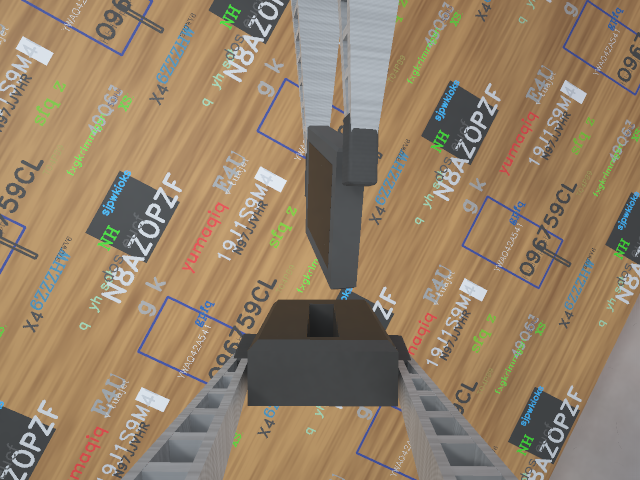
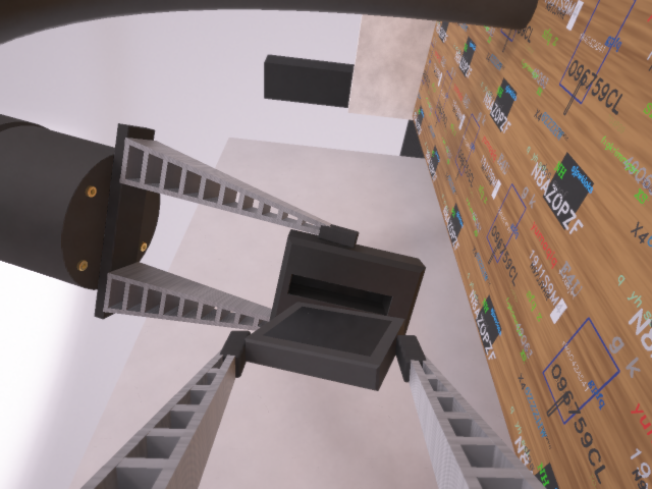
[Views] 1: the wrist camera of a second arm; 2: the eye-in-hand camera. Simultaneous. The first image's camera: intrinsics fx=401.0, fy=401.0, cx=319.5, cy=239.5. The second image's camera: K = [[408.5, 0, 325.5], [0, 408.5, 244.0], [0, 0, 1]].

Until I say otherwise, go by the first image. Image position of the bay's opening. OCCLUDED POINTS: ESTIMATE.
(322, 317)
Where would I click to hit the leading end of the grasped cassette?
(327, 258)
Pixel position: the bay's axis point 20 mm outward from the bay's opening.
(322, 257)
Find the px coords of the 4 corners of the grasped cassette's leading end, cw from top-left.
(307, 235), (323, 234), (352, 288), (332, 289)
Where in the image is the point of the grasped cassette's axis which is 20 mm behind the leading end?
(329, 201)
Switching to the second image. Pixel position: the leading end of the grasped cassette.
(348, 318)
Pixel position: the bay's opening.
(340, 295)
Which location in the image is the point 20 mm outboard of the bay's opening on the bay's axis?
(341, 313)
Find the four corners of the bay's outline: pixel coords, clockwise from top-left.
(292, 274), (392, 296), (386, 315), (287, 293)
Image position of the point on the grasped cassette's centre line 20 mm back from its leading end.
(331, 338)
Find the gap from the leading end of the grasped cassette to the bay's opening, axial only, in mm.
19.7
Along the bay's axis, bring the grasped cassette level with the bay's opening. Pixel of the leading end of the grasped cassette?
(346, 300)
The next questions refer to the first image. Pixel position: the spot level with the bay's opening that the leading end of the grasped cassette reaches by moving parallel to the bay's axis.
(326, 315)
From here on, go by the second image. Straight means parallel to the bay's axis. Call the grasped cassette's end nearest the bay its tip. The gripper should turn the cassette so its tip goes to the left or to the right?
So the tip goes to the left.
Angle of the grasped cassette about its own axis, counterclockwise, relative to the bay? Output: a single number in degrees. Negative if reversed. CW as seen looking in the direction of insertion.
12
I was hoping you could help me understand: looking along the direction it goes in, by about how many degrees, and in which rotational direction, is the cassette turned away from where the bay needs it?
12° counterclockwise
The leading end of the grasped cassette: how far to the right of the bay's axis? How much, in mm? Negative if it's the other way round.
2.5
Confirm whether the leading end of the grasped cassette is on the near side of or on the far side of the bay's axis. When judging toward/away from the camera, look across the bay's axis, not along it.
Far side
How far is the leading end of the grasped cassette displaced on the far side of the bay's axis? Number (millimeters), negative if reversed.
2.6
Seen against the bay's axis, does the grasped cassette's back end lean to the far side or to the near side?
Near side
